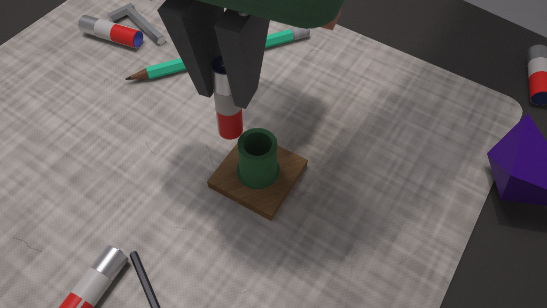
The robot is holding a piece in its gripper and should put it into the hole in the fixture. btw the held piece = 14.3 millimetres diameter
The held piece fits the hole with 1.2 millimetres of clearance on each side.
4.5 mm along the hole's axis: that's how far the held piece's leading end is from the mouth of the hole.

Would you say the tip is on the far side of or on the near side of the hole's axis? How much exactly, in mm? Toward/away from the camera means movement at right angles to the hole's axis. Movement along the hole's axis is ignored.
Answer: Far side, 7.7 mm

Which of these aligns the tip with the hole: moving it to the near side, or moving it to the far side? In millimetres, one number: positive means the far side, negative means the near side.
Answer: -7.7

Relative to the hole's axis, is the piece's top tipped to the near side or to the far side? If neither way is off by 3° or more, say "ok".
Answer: ok

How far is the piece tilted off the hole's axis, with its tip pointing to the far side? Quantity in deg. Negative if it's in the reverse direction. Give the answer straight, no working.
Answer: -2

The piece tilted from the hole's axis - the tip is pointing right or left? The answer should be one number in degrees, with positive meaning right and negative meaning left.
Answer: -1
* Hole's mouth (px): (257,143)
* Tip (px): (230,130)
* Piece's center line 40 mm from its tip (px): (226,79)
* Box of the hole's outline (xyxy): [243, 132, 271, 155]
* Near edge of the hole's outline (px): (258,155)
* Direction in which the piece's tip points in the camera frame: [-0.03, 0.59, 0.80]
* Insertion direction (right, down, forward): [-0.01, 0.56, 0.83]
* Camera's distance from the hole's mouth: 25.2 cm
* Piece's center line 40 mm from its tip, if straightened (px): (224,81)
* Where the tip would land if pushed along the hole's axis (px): (231,134)
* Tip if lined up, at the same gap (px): (257,139)
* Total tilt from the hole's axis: 2°
